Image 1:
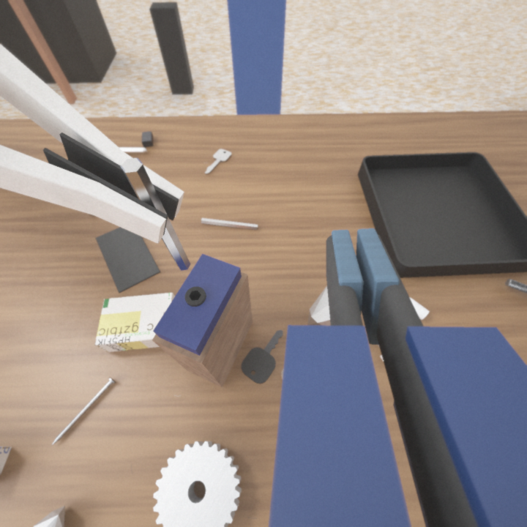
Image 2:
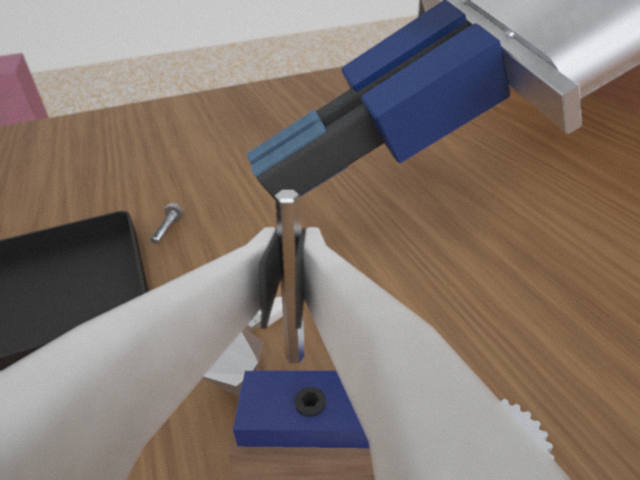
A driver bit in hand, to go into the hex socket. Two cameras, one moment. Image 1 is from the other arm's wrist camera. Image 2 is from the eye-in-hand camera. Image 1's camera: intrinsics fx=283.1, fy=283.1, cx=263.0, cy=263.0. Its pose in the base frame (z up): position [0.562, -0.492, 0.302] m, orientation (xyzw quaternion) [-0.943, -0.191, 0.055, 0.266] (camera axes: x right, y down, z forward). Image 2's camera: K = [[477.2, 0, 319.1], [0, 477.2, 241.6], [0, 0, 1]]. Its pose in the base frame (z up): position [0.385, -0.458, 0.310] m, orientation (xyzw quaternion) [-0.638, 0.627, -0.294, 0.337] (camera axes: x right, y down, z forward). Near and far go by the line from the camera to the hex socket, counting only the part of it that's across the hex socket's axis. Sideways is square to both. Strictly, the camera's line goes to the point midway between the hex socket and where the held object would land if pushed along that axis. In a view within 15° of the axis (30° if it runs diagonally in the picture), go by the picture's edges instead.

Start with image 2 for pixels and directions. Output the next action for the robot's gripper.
Swing the driver bit's upper end 2.9° left, pivoting on its lower end. Twist it 2.4° clockwise, as seen from its upper end. Shift the driver bit 3.9 mm right and 1.3 mm away from the camera. Then slide it straight in.
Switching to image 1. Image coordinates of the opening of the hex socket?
x=195, y=295
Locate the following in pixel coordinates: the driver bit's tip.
x=184, y=265
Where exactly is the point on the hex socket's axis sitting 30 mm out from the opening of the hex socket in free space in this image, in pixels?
x=182, y=269
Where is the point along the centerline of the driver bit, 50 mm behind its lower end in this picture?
x=149, y=200
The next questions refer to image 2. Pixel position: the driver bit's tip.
x=294, y=357
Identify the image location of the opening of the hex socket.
x=310, y=399
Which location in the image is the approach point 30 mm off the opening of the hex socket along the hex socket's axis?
x=304, y=348
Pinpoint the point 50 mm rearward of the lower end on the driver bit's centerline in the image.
x=289, y=243
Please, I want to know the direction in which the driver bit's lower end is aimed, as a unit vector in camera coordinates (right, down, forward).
[0.00, 0.81, 0.59]
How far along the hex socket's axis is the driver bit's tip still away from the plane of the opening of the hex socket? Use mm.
27.5 mm
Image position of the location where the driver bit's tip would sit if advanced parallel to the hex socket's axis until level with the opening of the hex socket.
x=300, y=403
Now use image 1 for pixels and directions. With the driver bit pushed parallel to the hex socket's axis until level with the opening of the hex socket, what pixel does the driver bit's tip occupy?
x=195, y=289
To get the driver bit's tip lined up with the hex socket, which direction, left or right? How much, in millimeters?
left, 1.7 mm
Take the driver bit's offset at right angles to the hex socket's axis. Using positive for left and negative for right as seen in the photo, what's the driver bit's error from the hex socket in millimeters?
-1.7 mm
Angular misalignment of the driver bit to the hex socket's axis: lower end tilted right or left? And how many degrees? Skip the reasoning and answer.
right, 1.4°
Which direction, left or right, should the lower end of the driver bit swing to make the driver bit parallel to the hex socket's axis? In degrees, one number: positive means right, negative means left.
-1.4
